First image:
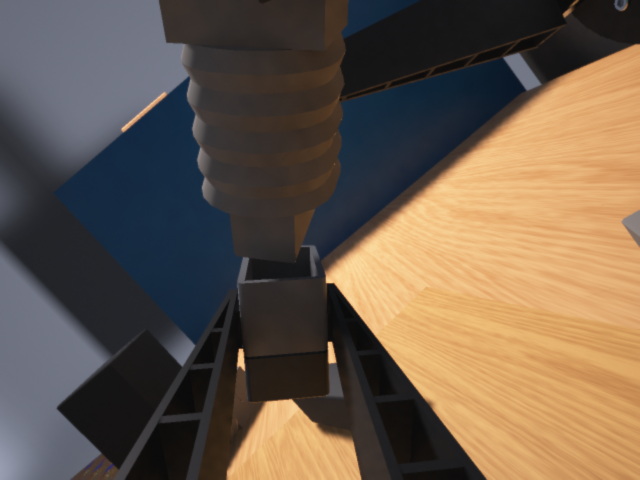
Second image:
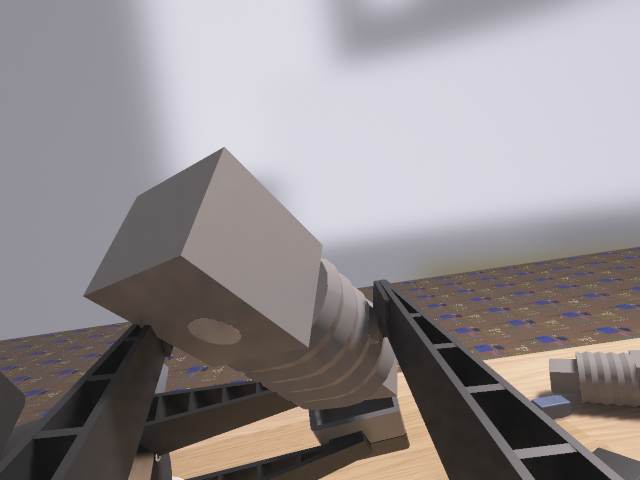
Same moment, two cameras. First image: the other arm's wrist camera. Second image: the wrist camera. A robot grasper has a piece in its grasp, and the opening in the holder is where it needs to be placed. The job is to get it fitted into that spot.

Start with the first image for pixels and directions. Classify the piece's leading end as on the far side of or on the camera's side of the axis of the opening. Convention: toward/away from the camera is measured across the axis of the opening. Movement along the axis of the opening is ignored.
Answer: far side
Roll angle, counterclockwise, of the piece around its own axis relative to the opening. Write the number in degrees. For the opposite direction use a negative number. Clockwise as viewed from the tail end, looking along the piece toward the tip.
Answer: -17
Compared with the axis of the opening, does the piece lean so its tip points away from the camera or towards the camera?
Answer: away
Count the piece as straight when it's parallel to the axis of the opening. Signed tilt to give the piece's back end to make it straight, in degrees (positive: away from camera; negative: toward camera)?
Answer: +21°
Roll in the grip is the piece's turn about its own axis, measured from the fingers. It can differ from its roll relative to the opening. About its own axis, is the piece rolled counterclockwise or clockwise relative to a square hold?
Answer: clockwise
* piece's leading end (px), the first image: (278, 234)
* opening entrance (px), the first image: (281, 261)
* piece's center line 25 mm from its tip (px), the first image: (274, 165)
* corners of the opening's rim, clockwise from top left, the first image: (250, 250), (309, 246), (318, 275), (244, 280)
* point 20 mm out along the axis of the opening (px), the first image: (277, 200)
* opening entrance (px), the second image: (349, 392)
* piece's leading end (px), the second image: (364, 377)
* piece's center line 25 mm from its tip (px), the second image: (331, 352)
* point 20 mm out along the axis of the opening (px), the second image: (339, 367)
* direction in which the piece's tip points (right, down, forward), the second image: [0.57, 0.57, 0.59]
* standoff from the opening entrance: 7.3 mm
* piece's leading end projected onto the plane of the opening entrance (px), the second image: (368, 386)
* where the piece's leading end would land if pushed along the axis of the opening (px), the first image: (279, 254)
